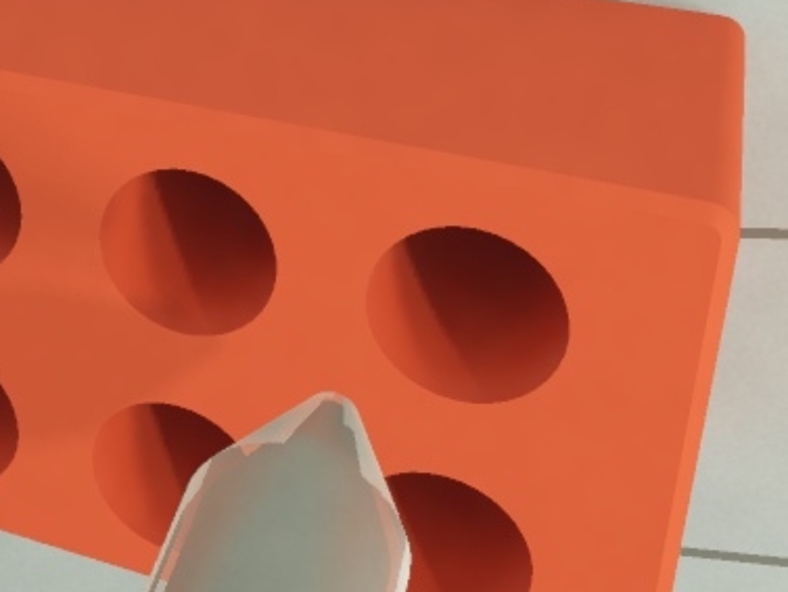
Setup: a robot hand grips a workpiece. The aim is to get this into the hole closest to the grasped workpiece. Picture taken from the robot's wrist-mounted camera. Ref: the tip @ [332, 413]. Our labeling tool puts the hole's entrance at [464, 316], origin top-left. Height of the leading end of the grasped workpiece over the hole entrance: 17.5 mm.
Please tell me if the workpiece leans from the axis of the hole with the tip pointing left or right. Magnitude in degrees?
Left, 3°

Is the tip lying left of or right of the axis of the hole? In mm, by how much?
Left, 8.1 mm

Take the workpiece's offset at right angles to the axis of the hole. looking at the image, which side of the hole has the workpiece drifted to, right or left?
left

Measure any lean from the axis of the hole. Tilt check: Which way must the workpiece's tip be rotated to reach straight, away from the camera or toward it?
The tip must be rotated 3° away from the camera.

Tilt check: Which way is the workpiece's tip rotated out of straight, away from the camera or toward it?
The tip is rotated 3° toward the camera.

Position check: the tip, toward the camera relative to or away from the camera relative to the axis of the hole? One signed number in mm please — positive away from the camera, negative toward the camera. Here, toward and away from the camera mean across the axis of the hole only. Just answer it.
+4.5

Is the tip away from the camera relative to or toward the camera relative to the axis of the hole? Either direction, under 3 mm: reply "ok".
Away
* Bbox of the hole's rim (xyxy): [365, 226, 569, 403]
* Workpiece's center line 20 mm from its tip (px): [285, 562]
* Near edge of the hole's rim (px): [496, 234]
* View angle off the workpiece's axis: 38°
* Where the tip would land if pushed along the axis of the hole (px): [372, 319]
